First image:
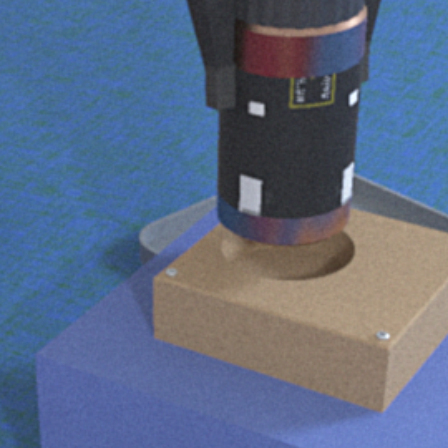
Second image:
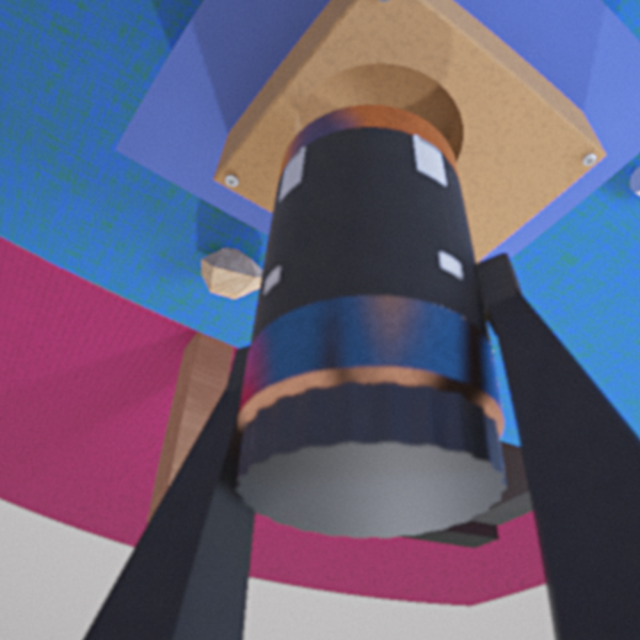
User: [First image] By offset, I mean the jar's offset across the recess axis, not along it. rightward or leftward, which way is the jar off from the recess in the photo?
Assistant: leftward

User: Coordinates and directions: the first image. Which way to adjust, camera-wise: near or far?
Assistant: Far.

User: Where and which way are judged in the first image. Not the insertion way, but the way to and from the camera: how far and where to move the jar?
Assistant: 4.0 mm farther from the camera

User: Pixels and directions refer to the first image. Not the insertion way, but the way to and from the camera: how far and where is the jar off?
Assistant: 4.0 mm too close to the camera
